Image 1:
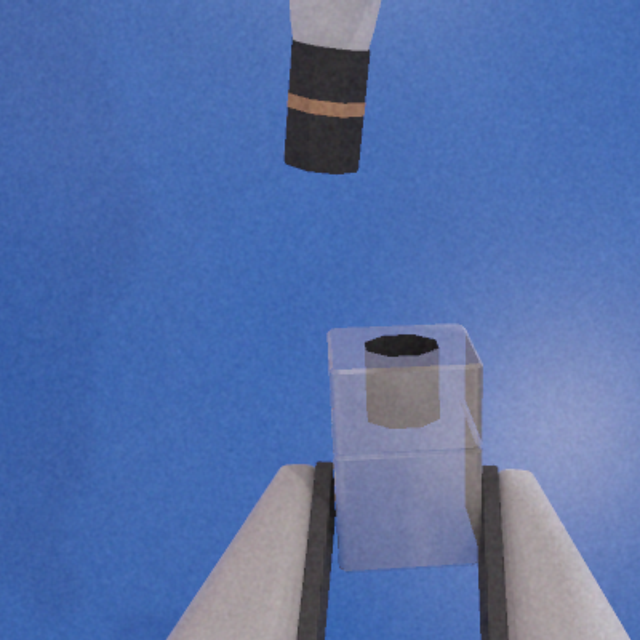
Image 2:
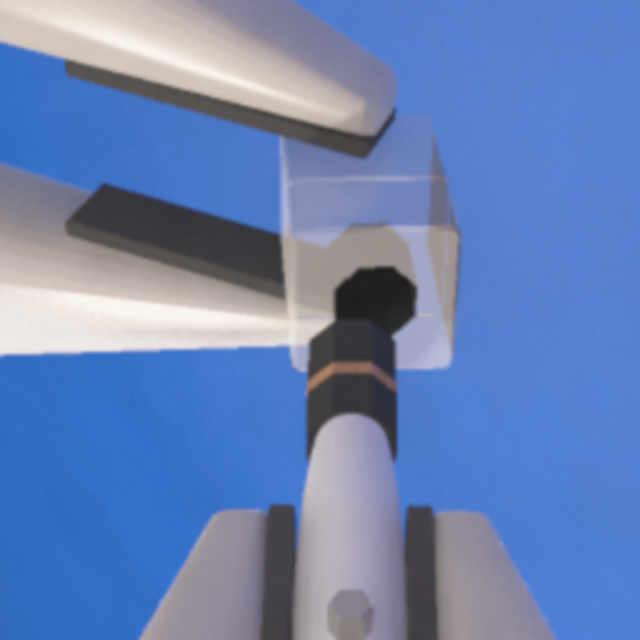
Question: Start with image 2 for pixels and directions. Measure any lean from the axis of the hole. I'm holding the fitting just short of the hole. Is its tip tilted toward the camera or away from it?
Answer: Toward the camera.

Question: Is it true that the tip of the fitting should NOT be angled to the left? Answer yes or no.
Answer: no

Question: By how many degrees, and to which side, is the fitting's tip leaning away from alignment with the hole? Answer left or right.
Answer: 6 degrees, right

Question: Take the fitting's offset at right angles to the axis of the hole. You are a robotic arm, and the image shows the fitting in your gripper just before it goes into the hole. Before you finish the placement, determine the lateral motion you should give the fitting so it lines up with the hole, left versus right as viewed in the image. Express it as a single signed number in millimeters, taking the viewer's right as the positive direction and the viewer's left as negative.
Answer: +2.8 mm

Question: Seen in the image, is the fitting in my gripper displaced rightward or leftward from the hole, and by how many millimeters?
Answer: Leftward, 2.8 mm

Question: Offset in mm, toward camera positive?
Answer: 8.5 mm

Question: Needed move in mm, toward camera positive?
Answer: -8.5 mm

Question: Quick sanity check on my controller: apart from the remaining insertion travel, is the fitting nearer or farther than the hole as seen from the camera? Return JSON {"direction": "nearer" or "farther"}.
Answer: {"direction": "nearer"}
